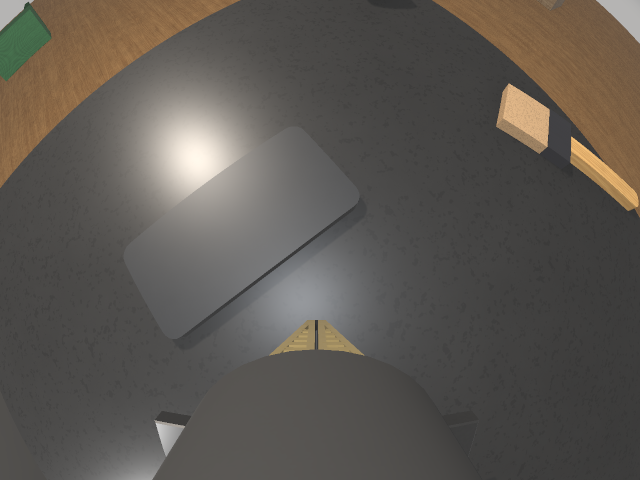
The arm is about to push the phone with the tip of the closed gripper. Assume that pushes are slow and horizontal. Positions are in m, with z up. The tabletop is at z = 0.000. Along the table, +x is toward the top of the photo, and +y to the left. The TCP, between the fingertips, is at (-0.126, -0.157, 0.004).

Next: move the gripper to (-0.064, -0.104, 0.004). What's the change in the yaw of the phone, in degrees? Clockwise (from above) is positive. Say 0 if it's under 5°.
0

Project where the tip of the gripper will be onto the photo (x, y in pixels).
(229, 222)

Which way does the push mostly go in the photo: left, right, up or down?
up

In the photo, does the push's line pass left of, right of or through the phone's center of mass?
Through it

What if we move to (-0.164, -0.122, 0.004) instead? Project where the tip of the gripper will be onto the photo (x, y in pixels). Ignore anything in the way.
(253, 392)
